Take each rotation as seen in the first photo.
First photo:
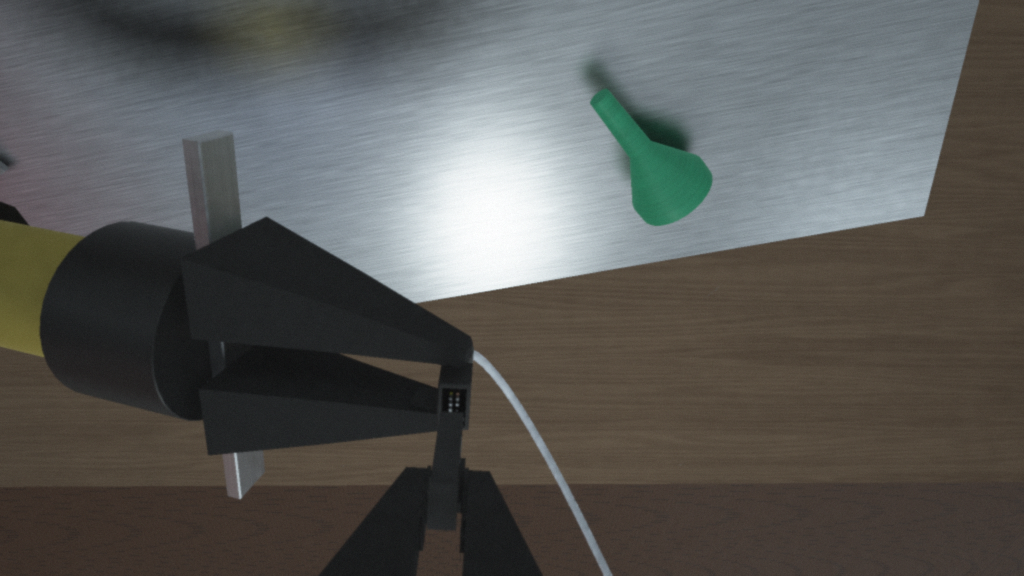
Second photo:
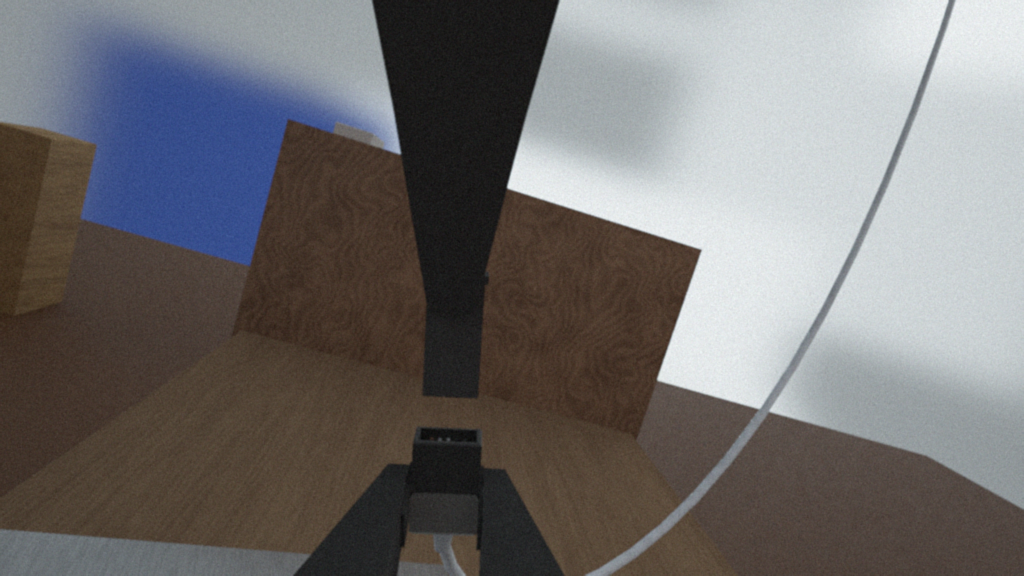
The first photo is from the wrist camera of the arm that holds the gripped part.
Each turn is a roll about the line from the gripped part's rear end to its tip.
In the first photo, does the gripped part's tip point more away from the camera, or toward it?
Away
